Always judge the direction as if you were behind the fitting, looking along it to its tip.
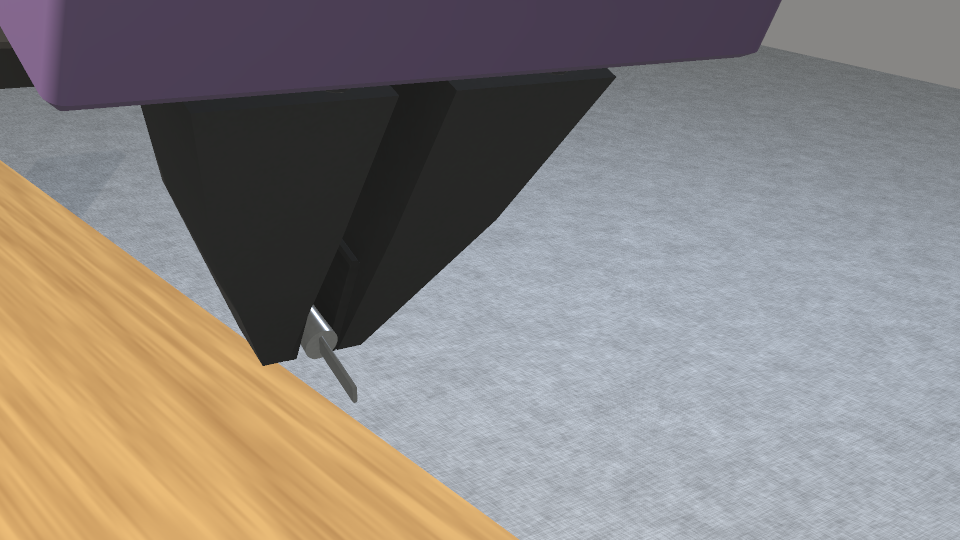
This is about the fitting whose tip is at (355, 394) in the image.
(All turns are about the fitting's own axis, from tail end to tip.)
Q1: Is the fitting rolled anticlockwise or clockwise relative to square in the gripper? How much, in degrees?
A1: clockwise, 16°
